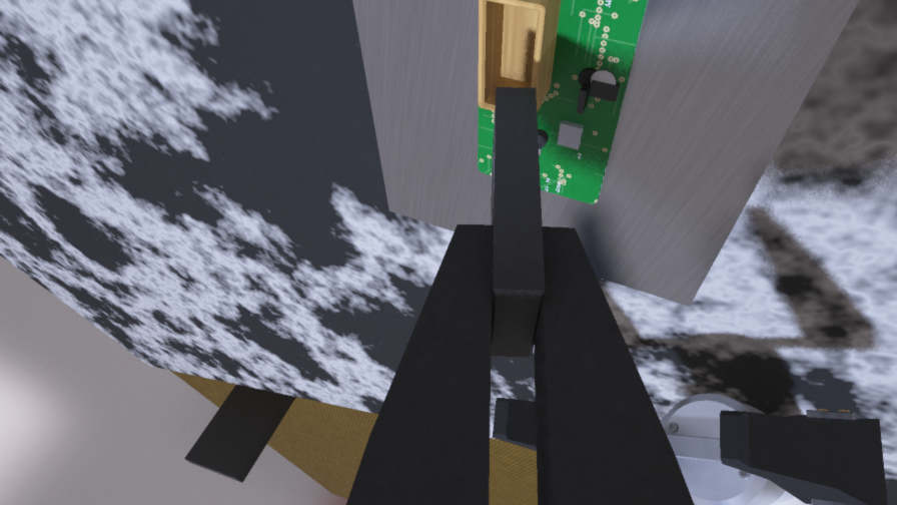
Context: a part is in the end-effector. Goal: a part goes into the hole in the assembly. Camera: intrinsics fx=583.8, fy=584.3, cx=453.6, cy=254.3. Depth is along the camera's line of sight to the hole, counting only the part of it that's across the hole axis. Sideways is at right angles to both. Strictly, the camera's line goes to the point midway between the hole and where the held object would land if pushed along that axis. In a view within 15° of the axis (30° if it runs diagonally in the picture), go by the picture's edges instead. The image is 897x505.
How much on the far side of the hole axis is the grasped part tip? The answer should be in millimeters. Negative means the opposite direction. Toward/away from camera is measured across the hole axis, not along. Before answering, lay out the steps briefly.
Tip at (512, 128), hole at (507, 62)
Gap along the axis ≈ 13.0 mm
Pushed straight in, it lands at (527, 100)
Its miss has a component of 22.4 px away from the camera
Scale that way ≈ 2.79 px/mm
Offset = 22.4 / 2.79 = 8.0 mm
Final answer: 8.0
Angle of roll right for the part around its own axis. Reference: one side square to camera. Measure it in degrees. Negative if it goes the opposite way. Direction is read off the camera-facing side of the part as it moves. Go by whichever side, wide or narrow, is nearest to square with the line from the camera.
4
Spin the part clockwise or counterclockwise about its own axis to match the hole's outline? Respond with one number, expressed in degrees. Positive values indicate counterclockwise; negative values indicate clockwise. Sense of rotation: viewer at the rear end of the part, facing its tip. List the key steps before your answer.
Across its tip, its midline runs from (496, 127) to (528, 128)
Matched to the hole, that would run from (496, 128) to (528, 128)
So it's rolled about 1° clockwise
Final answer: 1
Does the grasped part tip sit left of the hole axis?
no
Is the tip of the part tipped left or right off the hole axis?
left
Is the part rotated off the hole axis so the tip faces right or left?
left
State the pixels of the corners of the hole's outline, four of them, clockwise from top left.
(485, 2), (537, 12), (527, 115), (483, 104)
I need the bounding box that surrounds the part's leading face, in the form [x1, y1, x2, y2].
[494, 87, 532, 163]
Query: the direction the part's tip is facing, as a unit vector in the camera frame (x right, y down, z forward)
[0.05, -0.81, 0.58]
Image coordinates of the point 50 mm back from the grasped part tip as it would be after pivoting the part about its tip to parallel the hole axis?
(439, 260)
